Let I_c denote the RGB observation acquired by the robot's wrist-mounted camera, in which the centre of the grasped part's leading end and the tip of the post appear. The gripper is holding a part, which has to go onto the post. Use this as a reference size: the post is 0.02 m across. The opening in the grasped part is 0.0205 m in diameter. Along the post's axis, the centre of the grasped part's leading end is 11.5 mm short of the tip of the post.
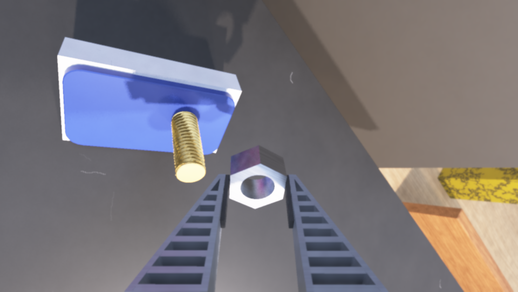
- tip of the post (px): (191, 173)
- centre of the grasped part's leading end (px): (256, 168)
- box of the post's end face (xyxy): [176, 164, 205, 182]
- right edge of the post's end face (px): (204, 170)
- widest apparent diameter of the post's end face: 29 px
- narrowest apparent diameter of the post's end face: 17 px
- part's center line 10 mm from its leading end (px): (256, 179)
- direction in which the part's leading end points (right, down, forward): [-0.06, -0.61, 0.79]
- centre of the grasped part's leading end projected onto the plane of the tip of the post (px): (251, 154)
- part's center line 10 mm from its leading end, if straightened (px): (260, 180)
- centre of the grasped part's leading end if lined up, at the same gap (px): (192, 188)

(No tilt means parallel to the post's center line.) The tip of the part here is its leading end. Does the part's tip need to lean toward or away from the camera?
It needs to lean toward the camera.

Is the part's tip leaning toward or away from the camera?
It's leaning away from the camera.

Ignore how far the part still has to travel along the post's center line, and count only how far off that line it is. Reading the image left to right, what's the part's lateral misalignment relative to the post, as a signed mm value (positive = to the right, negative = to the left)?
+41 mm

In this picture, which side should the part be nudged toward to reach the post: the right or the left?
It should be nudged toward the left.

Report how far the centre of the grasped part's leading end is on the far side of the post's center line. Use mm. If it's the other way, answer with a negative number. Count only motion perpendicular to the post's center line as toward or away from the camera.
-5
